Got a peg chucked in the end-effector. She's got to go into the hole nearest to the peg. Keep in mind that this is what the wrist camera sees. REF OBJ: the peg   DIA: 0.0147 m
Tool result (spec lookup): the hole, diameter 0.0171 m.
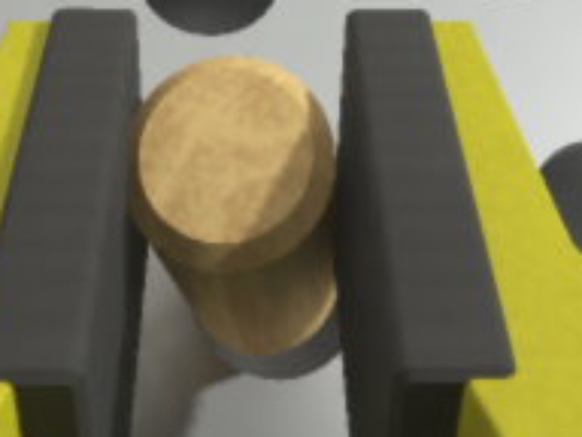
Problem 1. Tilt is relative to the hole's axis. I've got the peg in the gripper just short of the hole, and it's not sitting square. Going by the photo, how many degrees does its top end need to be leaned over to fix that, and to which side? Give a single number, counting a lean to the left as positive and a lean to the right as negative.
-7°
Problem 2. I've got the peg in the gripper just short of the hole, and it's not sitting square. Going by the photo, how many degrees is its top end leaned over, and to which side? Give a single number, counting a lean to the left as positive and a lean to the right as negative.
7°
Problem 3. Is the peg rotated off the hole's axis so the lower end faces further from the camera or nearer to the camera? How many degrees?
Further, 10 deg
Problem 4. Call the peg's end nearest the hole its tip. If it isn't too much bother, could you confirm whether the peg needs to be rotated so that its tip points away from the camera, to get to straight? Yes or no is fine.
No
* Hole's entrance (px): (276, 283)
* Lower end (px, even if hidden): (262, 273)
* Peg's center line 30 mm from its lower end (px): (235, 181)
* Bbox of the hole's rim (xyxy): [188, 197, 362, 380]
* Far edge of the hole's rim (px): (299, 201)
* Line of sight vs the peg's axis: 12 deg
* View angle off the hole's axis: 19 deg
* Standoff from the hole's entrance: 2.2 mm
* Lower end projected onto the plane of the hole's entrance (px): (260, 281)
